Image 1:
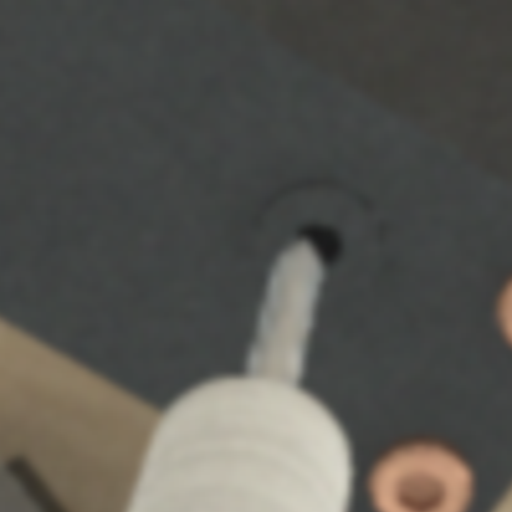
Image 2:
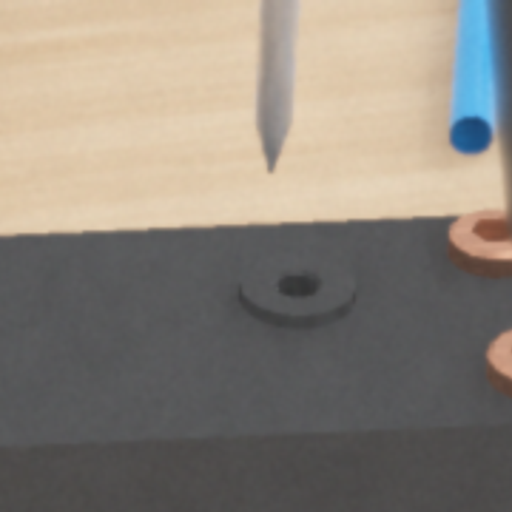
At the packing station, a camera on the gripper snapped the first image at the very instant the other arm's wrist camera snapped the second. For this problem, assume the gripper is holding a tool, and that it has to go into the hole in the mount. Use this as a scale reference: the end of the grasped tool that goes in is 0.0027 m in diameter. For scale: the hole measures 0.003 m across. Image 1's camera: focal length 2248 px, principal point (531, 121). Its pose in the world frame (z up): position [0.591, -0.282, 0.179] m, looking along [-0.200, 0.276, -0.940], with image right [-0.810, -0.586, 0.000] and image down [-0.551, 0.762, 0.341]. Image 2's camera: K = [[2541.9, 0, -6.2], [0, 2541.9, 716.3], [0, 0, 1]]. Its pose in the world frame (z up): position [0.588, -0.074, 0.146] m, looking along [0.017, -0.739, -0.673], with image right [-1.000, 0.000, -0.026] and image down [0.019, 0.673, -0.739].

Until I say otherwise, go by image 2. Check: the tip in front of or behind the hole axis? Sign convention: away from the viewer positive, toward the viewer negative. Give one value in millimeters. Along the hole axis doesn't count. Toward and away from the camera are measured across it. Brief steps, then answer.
Image 2: tip at (270, 171), hole at (297, 283)
Image 1: tip at (304, 243), hole at (318, 246)
Let g be the gap along the axis, d the offset away from image 2's camera, and s the offset to the right in image 2
s ≈ -2.3 mm
In image 2 it looks 7.6 mm out along the axis: 0.84 g + 0.54 d = 7.6
In image 1 it looks 0.0 mm out along the axis: 0.4 g - 0.8 d + 0.44 s = 0.0
Solving: g = 7.5 mm, d = 2.5 mm
Answer: 2.5

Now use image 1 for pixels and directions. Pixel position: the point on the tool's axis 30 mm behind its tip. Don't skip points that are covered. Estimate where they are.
(244, 489)

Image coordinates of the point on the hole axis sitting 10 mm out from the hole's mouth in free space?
(303, 311)

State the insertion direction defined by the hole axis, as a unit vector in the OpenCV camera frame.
[0.00, -0.34, 0.94]

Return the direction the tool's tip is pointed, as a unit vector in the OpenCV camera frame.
[0.00, -0.34, 0.94]

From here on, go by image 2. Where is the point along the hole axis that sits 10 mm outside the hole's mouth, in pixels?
(305, 158)

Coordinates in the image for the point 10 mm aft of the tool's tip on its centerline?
(277, 40)

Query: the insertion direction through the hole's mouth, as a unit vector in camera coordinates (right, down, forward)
[0.03, 0.74, 0.67]

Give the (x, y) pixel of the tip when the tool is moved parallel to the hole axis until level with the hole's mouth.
(265, 263)

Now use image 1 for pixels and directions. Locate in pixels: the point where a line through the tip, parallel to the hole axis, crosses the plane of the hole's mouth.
(315, 197)
